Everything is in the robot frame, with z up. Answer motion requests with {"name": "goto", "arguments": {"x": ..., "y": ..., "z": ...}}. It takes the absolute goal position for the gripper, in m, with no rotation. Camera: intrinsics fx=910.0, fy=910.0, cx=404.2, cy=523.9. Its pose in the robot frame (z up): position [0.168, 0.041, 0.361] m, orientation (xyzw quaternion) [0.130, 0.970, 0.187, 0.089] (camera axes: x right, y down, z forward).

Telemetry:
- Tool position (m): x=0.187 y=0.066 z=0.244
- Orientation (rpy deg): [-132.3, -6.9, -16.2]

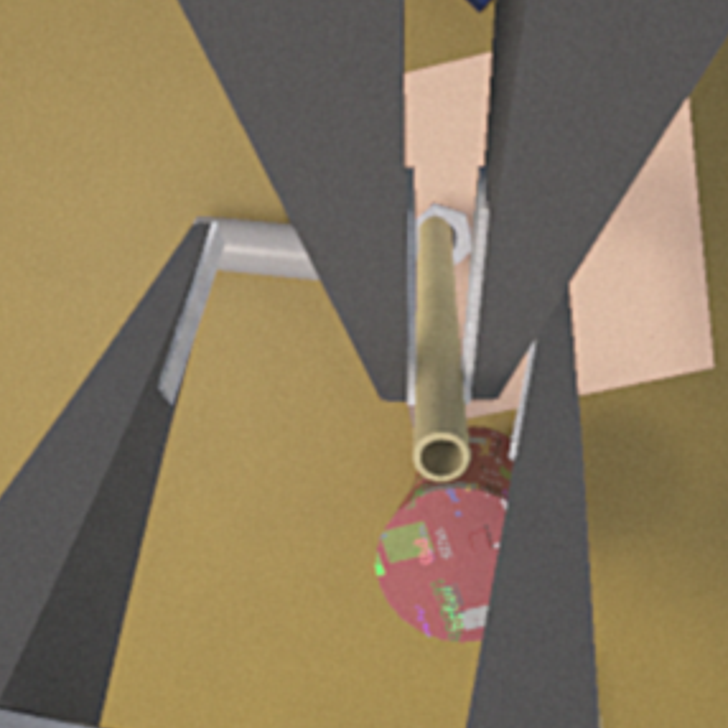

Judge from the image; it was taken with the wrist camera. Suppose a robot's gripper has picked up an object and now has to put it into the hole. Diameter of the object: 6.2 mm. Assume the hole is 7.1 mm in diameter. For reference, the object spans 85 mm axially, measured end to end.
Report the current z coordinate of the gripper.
0.244
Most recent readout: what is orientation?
[-132.3, -6.9, -16.2]
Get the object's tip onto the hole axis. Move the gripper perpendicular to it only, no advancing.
{"name": "goto", "arguments": {"x": 0.186, "y": 0.069, "z": 0.244}}
